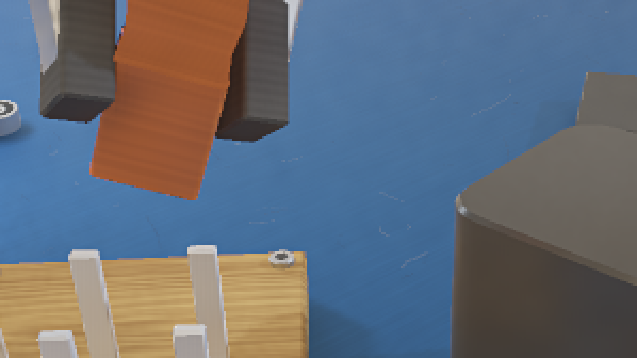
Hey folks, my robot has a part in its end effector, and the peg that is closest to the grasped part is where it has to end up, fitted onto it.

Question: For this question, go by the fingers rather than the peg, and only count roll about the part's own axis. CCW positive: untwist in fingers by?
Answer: +18°

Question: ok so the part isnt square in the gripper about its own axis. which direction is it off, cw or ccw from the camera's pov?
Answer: cw

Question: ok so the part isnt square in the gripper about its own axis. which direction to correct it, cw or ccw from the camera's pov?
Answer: ccw

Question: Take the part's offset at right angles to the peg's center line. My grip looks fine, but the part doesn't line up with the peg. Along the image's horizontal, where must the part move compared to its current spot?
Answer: To the right of it.

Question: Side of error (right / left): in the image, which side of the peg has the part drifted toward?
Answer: Left

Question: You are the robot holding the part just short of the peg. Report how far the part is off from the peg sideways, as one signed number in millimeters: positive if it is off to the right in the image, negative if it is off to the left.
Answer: -2.6 mm

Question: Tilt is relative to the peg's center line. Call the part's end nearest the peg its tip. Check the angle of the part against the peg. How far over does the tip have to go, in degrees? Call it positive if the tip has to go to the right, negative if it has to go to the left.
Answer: +20°

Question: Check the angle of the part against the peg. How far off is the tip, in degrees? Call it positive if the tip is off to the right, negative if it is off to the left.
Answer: -20°

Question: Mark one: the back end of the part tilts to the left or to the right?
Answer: right

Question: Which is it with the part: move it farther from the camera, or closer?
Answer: Move it closer to the camera, 3.4 mm.
